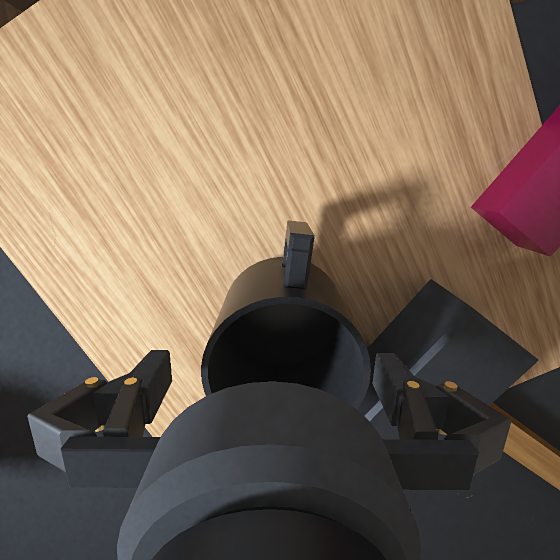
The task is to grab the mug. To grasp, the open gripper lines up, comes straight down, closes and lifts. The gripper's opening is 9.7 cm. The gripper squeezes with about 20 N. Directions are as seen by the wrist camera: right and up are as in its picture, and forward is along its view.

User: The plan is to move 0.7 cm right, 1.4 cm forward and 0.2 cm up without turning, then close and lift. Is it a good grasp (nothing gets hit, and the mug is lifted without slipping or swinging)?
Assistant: Yes
